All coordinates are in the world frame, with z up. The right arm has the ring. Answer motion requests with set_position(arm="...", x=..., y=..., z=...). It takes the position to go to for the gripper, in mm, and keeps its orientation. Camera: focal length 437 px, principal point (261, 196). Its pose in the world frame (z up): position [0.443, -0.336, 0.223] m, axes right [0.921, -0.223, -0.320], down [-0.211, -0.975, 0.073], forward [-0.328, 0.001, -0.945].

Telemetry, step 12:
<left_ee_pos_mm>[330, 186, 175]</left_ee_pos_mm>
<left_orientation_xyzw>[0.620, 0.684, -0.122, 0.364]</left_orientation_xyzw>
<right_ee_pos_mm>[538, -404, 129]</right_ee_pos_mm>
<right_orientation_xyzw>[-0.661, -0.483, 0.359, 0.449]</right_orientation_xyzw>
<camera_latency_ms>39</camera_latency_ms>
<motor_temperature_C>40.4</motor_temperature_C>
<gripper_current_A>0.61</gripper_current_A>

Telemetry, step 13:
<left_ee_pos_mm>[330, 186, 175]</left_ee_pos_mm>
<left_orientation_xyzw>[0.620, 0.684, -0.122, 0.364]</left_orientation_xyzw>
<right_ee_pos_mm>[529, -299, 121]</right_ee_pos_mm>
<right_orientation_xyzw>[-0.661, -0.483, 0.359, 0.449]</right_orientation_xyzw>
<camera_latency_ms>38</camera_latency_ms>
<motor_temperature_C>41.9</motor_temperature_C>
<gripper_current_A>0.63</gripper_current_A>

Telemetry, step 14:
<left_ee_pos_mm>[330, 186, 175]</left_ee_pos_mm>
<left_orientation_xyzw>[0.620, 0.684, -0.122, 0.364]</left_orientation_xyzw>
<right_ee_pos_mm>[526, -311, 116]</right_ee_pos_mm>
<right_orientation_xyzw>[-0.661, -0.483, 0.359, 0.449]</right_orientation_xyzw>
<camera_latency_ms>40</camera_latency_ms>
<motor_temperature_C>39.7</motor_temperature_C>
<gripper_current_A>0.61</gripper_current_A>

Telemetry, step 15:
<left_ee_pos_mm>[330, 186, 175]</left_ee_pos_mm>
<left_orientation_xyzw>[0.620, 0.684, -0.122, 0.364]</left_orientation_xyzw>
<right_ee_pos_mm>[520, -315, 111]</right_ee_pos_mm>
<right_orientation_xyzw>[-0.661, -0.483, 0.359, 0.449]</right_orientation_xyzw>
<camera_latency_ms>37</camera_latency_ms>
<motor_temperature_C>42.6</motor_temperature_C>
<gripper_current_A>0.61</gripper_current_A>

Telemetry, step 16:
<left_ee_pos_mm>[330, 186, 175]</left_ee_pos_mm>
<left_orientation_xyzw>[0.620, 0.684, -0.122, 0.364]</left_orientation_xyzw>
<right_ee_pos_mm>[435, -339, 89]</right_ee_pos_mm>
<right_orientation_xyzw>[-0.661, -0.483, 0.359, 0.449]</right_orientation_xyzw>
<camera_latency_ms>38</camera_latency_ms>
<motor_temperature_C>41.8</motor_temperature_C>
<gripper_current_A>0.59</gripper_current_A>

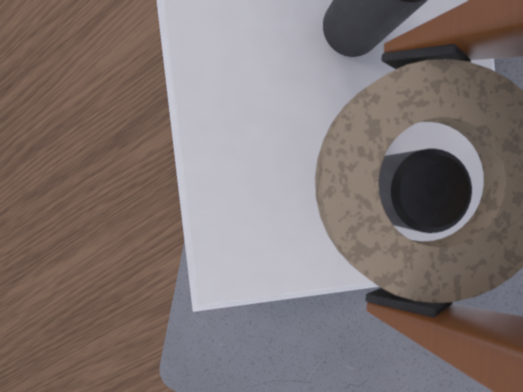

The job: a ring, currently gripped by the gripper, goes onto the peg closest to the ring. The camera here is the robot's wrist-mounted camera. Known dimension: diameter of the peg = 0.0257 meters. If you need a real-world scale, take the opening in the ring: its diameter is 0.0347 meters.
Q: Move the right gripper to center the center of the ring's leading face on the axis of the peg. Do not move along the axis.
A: set_position(arm="right", x=438, y=-342, z=88)

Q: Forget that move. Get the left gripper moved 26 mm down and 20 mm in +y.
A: set_position(arm="left", x=330, y=206, z=149)
